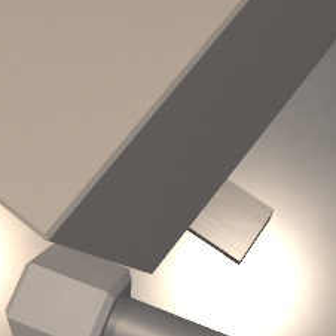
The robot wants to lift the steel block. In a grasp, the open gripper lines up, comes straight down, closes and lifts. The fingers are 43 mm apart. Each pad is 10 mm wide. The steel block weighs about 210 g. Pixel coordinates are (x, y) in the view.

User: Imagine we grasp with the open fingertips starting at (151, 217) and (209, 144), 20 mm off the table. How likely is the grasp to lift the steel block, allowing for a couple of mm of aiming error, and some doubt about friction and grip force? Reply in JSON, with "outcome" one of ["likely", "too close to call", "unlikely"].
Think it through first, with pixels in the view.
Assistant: Way in: clear.
Between the pads: nothing. They close 3 mm to the side of it.
Answer: {"outcome": "unlikely"}
